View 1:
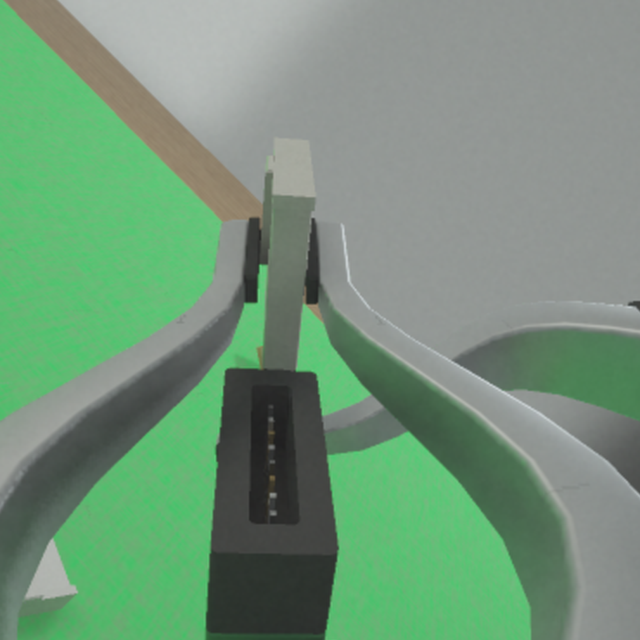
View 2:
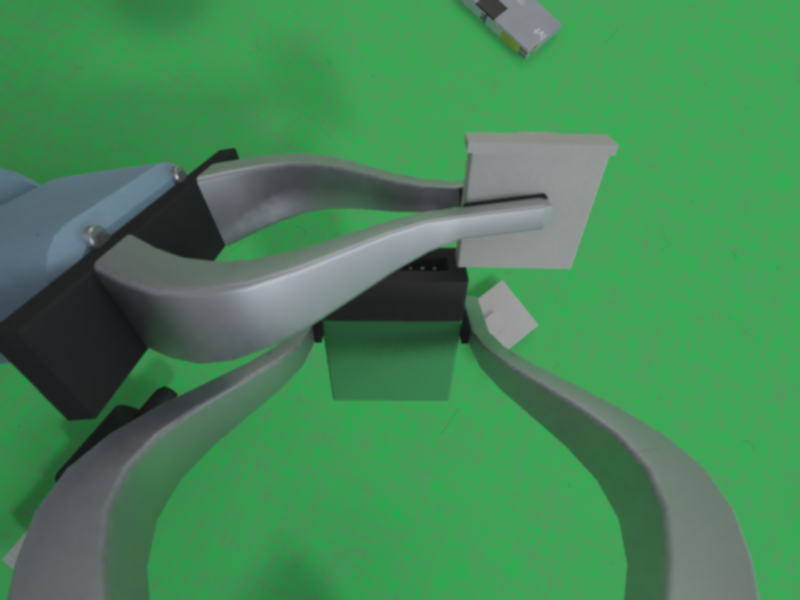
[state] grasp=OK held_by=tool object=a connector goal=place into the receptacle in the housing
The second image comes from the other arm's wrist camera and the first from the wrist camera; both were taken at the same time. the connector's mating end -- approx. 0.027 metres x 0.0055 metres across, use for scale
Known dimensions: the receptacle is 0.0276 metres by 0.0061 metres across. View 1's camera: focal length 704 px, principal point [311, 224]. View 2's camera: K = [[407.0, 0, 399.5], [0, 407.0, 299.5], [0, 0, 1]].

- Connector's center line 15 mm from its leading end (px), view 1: [285, 246]
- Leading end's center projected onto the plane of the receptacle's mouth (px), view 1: [278, 334]
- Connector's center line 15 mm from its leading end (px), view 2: [524, 205]
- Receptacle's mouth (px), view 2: [392, 263]
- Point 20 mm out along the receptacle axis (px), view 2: [392, 186]
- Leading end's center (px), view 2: [511, 262]
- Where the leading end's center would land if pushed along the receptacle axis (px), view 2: [510, 267]
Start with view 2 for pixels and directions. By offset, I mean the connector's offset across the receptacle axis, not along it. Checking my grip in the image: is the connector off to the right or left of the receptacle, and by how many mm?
Right, 29 mm
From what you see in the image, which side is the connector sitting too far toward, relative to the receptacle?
The right
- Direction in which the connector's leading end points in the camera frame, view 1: [-0.09, 0.92, 0.38]
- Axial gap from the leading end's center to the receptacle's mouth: 0.002 m
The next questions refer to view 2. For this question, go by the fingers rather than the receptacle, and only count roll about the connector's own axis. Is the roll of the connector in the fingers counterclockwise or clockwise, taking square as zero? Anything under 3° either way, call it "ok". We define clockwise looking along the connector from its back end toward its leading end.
ok
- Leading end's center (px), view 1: [279, 325]
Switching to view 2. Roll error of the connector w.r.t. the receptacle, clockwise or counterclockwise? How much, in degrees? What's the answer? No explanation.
1° clockwise
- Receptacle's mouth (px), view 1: [272, 445]
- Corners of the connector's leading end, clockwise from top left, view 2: [454, 254], [564, 256], [571, 269], [457, 267]
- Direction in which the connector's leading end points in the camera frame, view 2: [-0.01, 0.77, 0.64]
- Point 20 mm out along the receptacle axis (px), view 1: [285, 316]
